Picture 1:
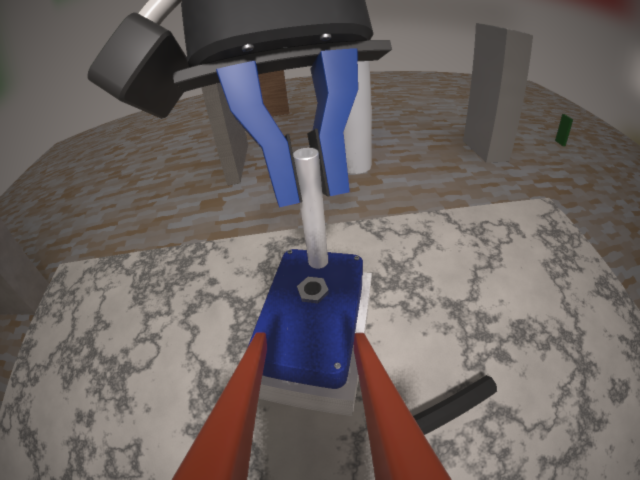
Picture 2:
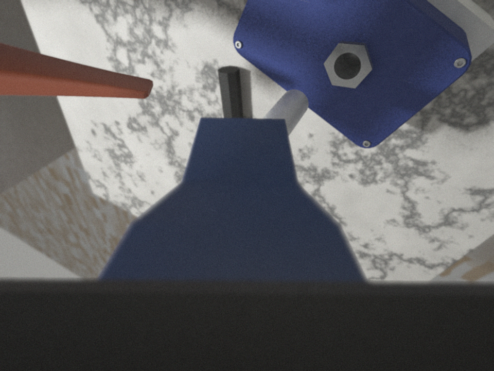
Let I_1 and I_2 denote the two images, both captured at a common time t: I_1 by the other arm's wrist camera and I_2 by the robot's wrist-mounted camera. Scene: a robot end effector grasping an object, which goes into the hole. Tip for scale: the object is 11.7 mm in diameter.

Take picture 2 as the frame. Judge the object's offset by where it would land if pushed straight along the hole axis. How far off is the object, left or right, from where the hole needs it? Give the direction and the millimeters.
12.6 mm left
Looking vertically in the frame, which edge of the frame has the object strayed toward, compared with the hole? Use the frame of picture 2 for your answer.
The bottom edge
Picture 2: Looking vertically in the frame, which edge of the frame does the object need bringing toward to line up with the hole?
The top edge
